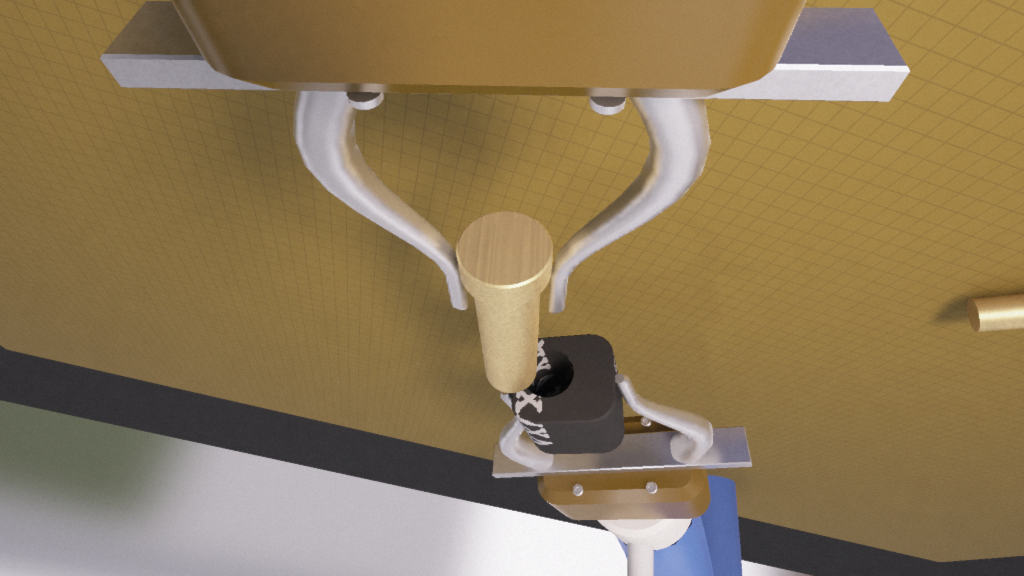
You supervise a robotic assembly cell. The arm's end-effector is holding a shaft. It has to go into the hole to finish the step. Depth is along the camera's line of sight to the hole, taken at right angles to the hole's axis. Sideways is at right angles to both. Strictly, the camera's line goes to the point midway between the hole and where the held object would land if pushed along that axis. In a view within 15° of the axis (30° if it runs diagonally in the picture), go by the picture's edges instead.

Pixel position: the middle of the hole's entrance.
(548, 373)

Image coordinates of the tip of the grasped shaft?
(511, 368)

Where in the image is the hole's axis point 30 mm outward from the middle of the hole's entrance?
(528, 330)

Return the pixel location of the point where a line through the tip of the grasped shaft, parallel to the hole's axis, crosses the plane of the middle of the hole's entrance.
(514, 374)

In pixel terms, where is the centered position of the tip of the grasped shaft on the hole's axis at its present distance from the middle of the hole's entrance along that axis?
(545, 367)

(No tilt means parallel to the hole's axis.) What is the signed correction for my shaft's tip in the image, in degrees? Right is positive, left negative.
11°

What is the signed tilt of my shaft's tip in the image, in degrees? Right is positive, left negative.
-11°

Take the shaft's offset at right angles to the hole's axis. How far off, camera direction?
6.2 mm too far from the camera.

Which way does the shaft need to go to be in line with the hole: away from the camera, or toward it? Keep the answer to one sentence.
It needs to go toward the camera.

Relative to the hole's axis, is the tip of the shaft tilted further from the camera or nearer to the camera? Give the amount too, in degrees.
Further, 8°

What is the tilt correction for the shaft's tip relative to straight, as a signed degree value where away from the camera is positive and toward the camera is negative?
-8°

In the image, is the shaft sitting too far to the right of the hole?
No

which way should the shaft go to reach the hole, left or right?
right
